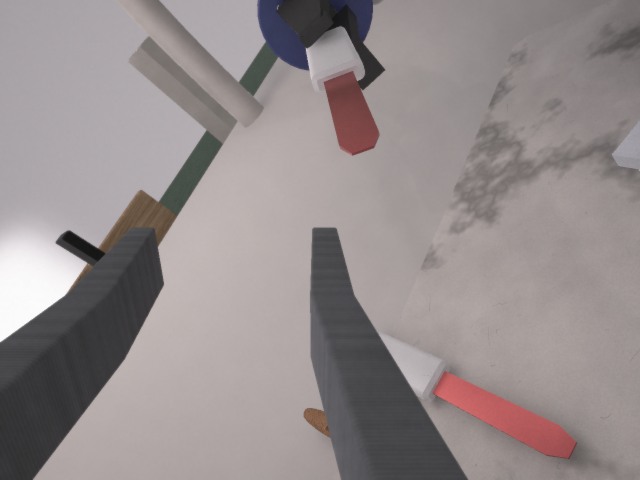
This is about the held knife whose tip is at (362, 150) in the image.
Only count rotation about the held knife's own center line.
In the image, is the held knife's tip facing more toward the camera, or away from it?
Toward

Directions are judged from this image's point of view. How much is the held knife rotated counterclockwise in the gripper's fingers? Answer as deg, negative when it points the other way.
-23

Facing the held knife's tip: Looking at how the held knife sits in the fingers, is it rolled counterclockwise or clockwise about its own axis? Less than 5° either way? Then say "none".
Clockwise
